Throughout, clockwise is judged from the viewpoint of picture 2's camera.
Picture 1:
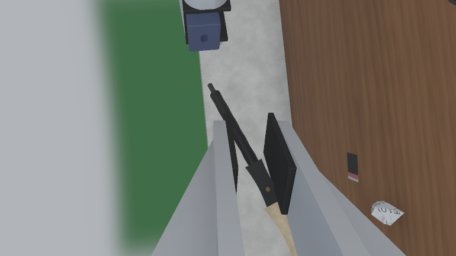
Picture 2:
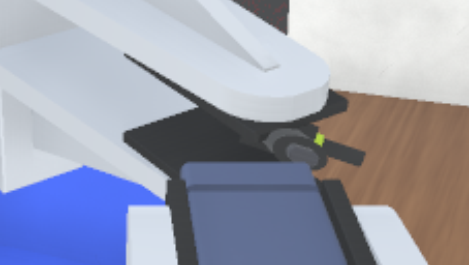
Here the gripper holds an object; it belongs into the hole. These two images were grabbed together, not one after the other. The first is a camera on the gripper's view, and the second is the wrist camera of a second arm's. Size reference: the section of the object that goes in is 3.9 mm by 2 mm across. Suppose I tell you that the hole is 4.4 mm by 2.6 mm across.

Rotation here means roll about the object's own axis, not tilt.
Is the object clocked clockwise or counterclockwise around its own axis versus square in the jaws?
Clockwise
